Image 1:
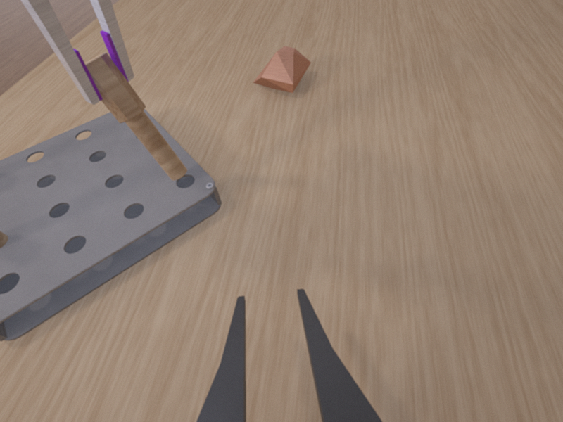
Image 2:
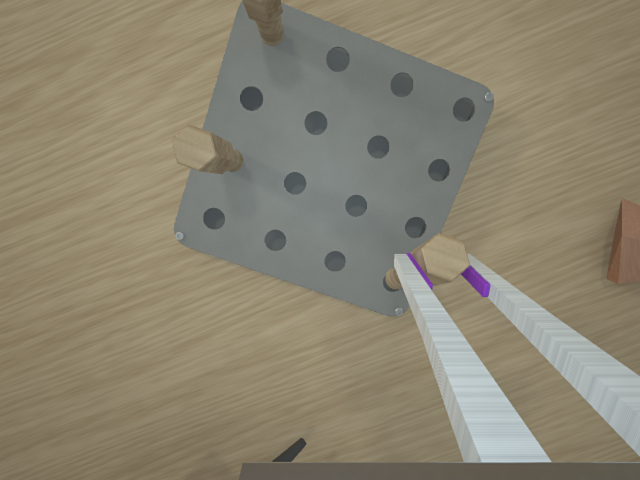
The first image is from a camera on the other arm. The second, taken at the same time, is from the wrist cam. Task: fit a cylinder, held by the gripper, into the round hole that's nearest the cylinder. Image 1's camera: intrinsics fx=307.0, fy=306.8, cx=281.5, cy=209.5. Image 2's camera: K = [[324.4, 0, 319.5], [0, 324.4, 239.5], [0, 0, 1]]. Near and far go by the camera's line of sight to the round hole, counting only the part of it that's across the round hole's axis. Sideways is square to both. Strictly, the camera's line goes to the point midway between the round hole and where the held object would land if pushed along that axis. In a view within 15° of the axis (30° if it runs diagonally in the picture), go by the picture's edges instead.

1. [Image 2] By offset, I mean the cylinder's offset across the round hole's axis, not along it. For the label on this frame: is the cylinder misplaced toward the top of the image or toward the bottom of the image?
Top
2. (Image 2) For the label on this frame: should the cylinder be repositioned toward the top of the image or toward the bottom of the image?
Bottom
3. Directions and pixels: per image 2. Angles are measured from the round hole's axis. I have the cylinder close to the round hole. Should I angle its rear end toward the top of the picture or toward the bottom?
Bottom
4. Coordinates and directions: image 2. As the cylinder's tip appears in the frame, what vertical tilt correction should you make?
Tip tilted up
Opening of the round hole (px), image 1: [185, 181]
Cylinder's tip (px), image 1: [179, 174]
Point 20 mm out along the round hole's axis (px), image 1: [175, 160]
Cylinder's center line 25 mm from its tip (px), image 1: [156, 144]
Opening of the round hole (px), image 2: [393, 281]
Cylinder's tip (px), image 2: [395, 278]
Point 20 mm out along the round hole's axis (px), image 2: [401, 292]
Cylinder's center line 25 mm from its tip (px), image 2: [406, 273]
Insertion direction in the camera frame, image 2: [-0.02, -0.16, 0.99]
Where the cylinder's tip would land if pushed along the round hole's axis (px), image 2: [393, 276]
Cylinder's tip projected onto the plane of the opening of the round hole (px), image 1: [181, 179]
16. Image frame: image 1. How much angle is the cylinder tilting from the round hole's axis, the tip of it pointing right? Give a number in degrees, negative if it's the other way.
12
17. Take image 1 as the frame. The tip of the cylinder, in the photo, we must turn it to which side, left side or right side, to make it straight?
left
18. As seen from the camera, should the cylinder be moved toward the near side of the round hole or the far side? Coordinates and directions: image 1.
near
